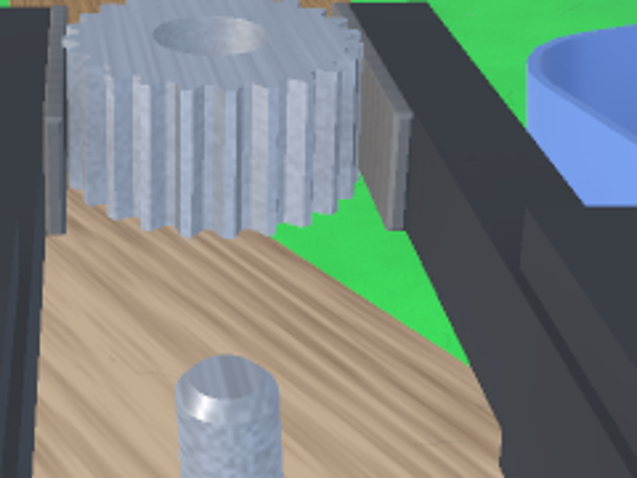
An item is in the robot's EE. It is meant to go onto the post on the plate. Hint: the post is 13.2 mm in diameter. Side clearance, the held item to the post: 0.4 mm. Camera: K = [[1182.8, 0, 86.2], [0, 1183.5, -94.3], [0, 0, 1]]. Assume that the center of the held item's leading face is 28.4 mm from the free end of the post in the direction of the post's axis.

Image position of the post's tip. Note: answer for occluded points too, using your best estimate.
(225,376)
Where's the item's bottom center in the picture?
(210,166)
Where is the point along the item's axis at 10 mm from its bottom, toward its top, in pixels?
(210,89)
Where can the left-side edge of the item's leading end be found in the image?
(80,164)
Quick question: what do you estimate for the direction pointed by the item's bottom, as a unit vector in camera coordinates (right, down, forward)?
[0.02, 0.97, 0.23]
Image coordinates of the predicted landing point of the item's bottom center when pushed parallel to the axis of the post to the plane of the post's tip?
(222,371)
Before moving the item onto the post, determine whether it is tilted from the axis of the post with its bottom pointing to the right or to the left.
left
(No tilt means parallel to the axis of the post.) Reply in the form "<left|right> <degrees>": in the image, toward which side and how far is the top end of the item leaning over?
right 4
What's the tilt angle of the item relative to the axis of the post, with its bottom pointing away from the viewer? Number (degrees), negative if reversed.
0
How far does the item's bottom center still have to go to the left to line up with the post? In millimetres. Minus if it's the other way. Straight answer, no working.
0
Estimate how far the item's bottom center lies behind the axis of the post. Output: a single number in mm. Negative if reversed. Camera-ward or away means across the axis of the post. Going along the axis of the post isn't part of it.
1
